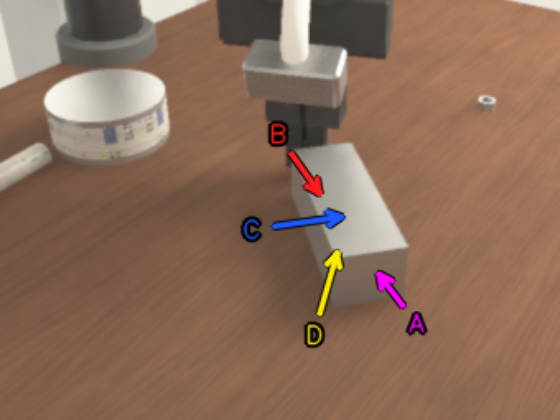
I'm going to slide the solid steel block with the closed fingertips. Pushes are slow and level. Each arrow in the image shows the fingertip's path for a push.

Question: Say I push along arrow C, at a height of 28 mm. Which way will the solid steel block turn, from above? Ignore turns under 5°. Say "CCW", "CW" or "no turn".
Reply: CCW
